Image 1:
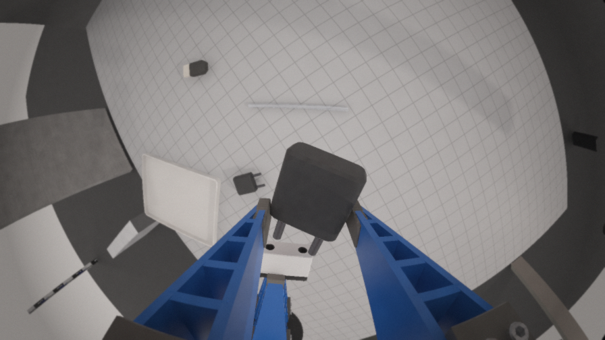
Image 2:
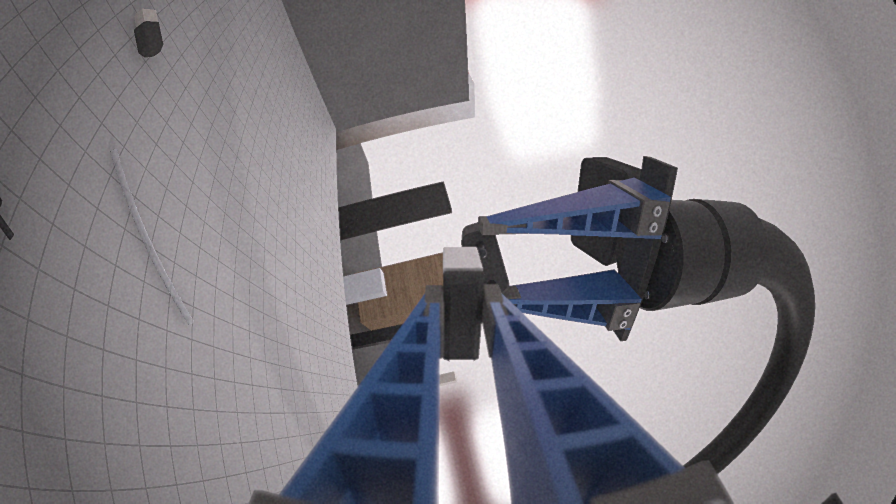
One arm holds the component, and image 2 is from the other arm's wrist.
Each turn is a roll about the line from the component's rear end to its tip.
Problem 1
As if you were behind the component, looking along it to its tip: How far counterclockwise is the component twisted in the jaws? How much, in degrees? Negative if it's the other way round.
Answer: -18
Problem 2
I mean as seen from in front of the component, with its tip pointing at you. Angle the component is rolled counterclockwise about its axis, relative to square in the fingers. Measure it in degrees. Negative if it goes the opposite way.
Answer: 18
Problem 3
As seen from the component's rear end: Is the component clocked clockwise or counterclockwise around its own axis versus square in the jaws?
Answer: Clockwise
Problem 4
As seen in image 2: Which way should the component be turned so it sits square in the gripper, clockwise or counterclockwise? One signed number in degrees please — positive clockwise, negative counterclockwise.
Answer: 18
